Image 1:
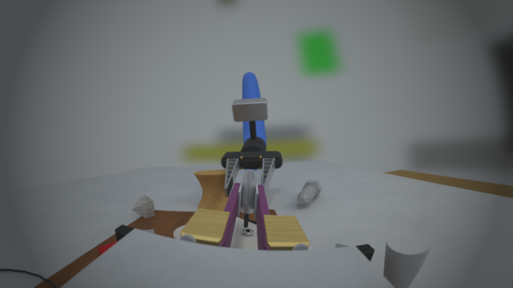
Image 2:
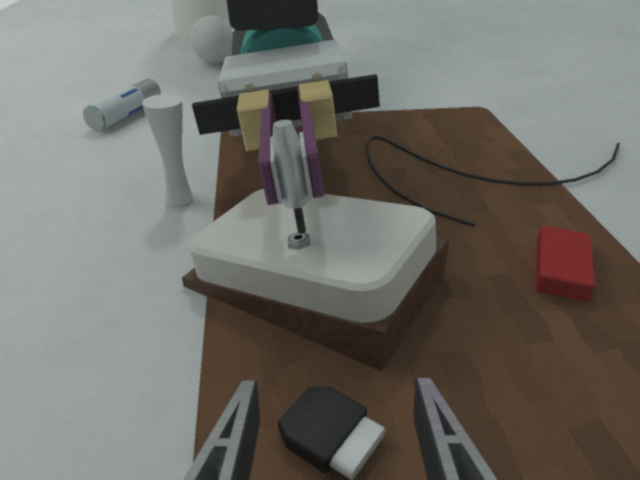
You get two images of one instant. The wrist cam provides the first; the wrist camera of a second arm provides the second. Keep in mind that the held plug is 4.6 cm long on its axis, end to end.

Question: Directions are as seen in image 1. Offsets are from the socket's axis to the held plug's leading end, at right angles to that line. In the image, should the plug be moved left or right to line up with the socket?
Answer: Right
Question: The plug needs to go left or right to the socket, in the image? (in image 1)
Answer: Right
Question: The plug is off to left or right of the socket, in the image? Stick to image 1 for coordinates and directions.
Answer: Left
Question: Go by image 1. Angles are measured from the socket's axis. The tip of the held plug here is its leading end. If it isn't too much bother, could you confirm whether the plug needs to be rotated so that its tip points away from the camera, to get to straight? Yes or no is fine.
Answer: Yes
